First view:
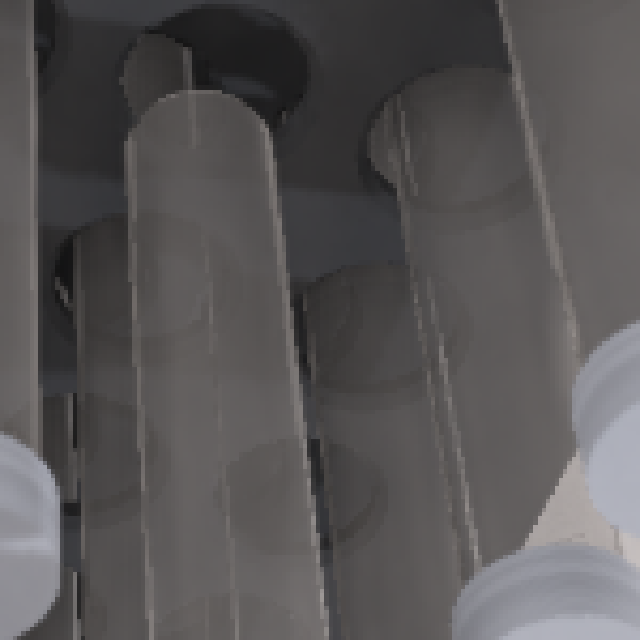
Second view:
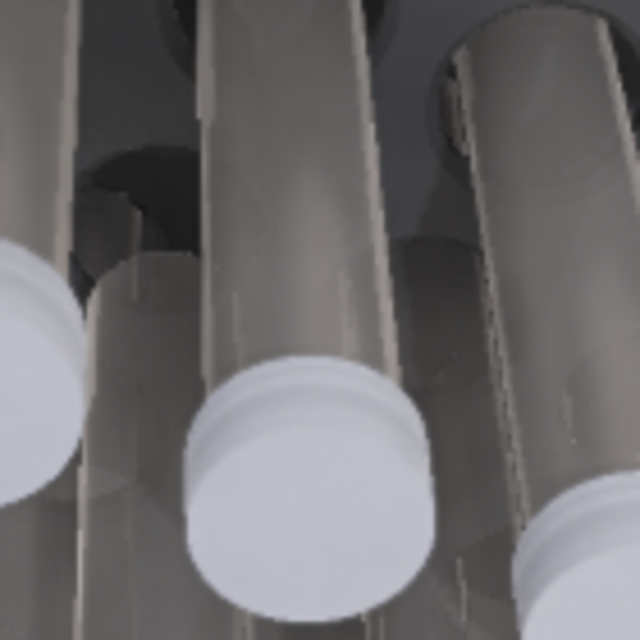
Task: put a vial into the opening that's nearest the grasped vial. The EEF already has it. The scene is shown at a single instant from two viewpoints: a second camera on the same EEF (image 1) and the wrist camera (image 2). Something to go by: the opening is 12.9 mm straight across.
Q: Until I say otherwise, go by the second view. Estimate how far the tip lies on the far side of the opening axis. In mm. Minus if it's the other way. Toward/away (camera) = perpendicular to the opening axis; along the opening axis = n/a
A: 2

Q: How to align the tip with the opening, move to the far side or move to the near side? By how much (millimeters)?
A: 2 mm to the near side
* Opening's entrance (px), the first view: x=217, y=93
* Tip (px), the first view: x=198, y=144
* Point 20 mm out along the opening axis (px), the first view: x=235, y=282
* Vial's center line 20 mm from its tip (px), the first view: x=214, y=342
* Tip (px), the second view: x=164, y=309
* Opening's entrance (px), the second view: x=165, y=240
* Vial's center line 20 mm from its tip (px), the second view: x=164, y=506
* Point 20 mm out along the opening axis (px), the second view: x=165, y=427
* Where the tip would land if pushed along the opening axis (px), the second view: x=164, y=261
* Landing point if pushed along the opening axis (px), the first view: x=194, y=95
